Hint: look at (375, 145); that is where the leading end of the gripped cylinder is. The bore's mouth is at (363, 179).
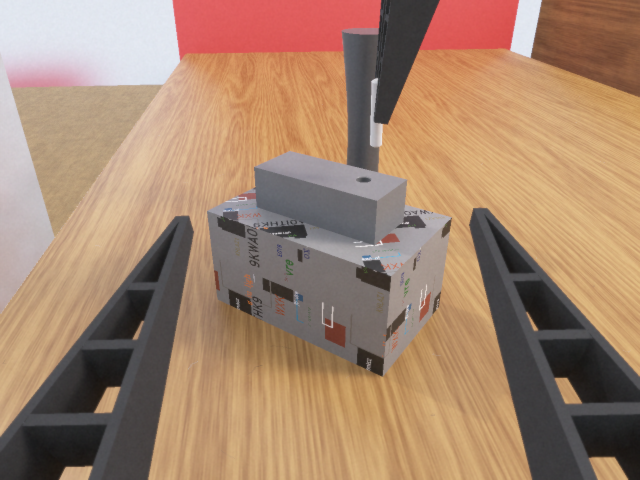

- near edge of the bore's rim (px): (363, 182)
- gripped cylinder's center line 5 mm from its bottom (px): (376, 134)
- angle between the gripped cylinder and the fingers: 13 degrees
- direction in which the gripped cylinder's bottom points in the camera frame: [0.03, 0.82, 0.58]
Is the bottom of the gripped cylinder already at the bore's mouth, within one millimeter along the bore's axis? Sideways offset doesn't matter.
no
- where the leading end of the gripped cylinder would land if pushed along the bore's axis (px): (373, 181)
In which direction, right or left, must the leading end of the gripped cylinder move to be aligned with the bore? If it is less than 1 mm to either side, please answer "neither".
left
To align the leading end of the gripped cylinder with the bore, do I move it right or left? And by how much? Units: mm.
left, 4.5 mm
